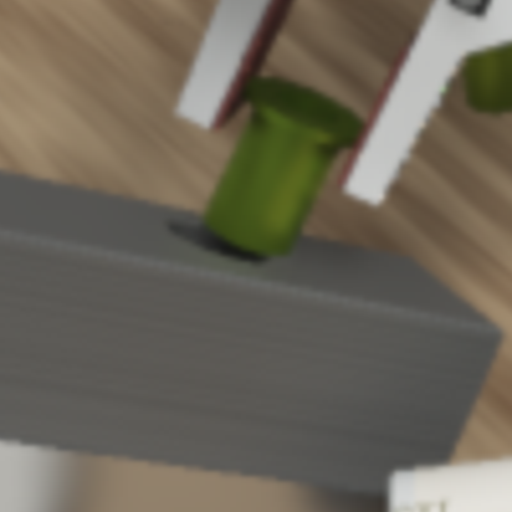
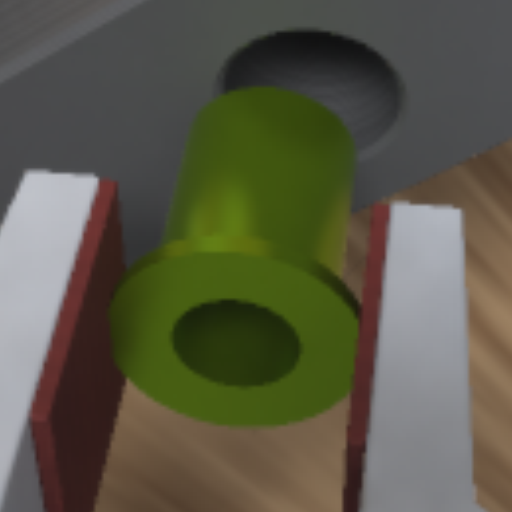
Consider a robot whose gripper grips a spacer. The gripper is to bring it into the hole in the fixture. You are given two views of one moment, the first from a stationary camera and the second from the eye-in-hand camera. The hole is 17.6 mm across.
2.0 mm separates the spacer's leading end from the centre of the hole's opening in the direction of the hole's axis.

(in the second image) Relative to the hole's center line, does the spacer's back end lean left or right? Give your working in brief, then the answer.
Leading end at (272, 154)
20 mm back along its center line: (245, 295)
If it were straight, that would be at (257, 309)
The difference has a component of 12.3 px left
At about 11.04 px/mm, that's 12.3 / 11.04 = 1.1 mm
Its back end leans asin(1.1 / 20) = 3° that way, so its leading end points right
So: left

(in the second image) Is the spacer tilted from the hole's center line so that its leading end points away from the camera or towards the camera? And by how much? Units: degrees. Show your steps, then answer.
If it were straight, the spacer would be seen about 46° from end-on
It's seen about 41° from end-on
Its back end leans 46 - 41 = 5° towards the camera, so its leading end points away from the camera
So: away, 5°

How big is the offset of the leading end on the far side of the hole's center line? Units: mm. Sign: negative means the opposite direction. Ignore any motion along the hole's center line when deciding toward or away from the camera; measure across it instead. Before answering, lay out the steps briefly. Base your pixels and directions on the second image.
The second image: leading end at (272, 154), hole at (311, 102)
The first image: leading end at (247, 232), hole at (217, 240)
Let g be the gap along the axis, d the offset away from the second image's camera, and s the offset to the right in the second image
s ≈ -3.4 mm
In the second image it looks 5.5 mm out along the axis: 0.7 g + 0.72 d + 0.01 s = 5.5
In the first image it looks 3.2 mm out along the axis: 0.97 g + 0.24 d + 0.04 s = 3.2
Solving: g = 2.0 mm, d = 5.7 mm
So: 5.7
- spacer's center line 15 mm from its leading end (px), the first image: (282, 160)
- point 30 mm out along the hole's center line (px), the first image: (282, 88)
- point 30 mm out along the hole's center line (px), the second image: (292, 343)
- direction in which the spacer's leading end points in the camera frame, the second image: [0.00, -0.70, 0.71]
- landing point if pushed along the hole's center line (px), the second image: (273, 139)
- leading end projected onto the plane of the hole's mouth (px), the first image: (243, 242)
